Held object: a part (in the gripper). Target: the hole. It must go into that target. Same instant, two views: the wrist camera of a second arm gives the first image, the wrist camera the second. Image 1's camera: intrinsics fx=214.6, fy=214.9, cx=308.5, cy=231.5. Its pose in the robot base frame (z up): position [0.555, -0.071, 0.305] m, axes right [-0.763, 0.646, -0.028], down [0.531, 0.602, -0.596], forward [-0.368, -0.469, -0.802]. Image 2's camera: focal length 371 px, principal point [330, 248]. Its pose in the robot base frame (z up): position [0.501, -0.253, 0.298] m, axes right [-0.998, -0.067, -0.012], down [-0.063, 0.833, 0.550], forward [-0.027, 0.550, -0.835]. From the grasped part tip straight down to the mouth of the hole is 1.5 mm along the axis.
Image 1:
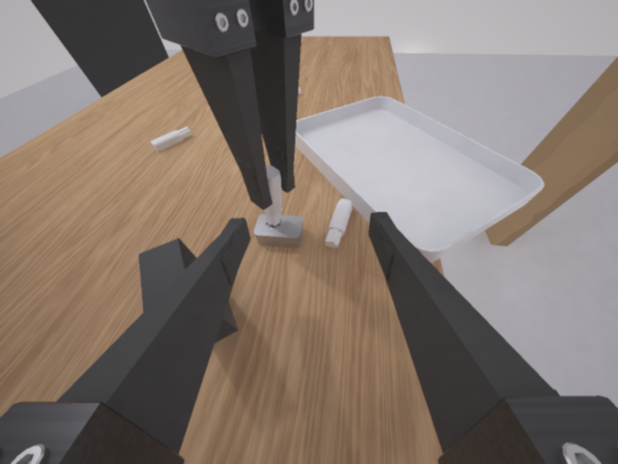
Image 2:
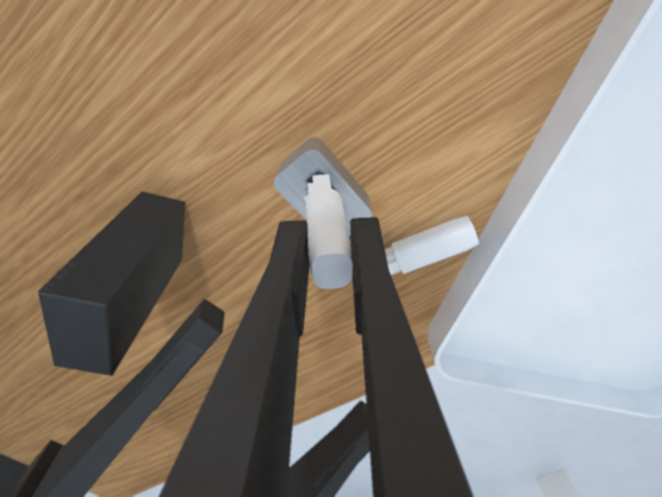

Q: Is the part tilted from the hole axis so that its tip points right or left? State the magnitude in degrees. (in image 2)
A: left, 6°
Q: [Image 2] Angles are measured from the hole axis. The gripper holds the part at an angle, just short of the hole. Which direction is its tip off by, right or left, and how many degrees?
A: Left, 6 degrees
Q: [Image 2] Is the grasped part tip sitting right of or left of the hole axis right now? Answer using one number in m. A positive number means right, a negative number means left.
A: 0.0001
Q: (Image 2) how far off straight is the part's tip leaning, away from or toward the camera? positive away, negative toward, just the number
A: -3°
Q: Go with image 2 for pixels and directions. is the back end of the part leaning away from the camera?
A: yes
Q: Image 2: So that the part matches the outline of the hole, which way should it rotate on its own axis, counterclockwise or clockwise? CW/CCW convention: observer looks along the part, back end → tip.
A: counterclockwise
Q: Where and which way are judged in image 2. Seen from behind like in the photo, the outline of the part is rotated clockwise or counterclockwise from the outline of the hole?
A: clockwise
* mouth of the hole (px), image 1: [273, 222]
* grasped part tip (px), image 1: [273, 220]
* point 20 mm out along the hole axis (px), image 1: [269, 206]
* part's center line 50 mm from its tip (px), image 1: [269, 175]
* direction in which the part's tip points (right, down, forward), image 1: [-0.08, 0.61, 0.79]
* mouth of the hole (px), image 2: [321, 185]
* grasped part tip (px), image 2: [321, 187]
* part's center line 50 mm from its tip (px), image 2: [331, 264]
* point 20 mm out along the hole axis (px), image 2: [319, 207]
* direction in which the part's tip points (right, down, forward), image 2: [-0.08, -0.60, 0.79]
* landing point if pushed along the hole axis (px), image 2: [321, 186]
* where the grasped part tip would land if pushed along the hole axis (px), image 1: [273, 221]
